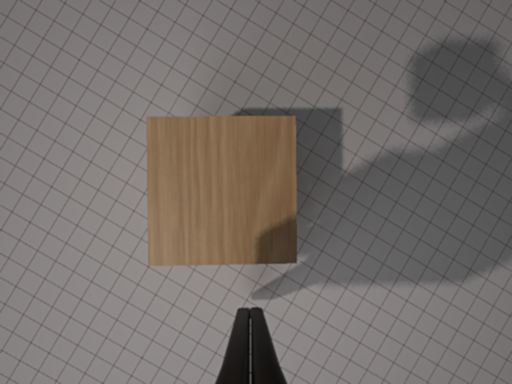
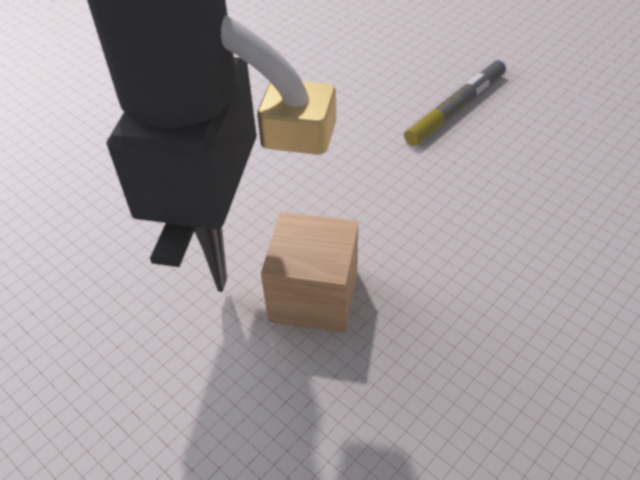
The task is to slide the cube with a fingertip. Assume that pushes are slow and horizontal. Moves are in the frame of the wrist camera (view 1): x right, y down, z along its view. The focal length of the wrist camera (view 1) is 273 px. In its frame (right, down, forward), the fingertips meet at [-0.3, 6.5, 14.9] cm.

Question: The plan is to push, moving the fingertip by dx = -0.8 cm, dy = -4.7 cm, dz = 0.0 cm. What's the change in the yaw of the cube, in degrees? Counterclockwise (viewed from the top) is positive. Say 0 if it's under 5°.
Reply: 0

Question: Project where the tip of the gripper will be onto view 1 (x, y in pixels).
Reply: [234, 225]

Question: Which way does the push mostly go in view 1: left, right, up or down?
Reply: up

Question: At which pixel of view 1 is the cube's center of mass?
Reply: [227, 190]

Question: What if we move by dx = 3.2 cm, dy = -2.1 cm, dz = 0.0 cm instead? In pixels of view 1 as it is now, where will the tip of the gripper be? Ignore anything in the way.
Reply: [309, 271]
